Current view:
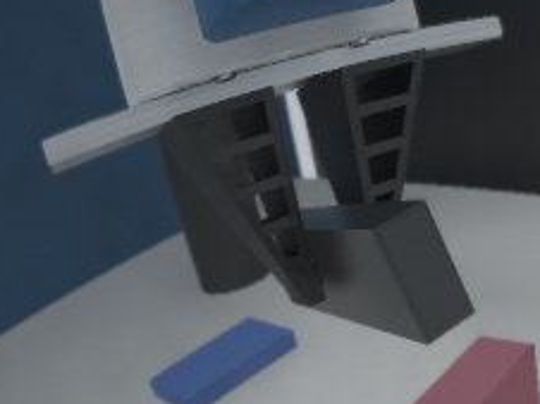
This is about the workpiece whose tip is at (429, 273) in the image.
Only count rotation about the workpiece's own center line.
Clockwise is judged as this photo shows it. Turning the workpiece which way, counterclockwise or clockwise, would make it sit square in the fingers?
Clockwise

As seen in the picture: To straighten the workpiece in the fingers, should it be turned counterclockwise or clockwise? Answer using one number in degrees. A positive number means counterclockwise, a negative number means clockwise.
-10

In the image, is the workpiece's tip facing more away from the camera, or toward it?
Toward
